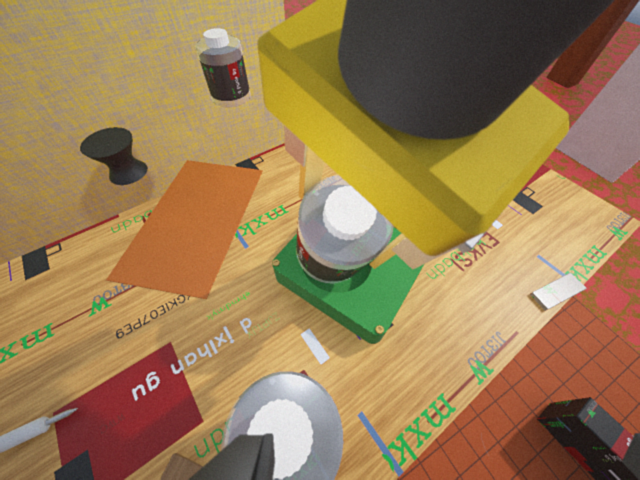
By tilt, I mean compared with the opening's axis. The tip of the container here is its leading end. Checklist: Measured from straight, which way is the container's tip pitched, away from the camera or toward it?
The tip is pitched 17° away from the camera.
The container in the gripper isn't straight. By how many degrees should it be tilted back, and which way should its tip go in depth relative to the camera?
17°, tip toward the camera
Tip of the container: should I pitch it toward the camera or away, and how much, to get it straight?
Toward, 17°
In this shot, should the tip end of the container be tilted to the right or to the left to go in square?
It should be tilted to the right.
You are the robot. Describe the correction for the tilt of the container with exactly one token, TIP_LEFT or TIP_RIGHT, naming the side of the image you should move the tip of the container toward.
TIP_RIGHT
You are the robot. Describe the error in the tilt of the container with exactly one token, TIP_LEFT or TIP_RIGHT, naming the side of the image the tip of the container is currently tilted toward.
TIP_LEFT
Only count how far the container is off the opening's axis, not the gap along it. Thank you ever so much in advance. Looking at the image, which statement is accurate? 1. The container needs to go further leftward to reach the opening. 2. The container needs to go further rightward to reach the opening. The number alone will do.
2
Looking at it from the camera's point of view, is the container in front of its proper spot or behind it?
behind
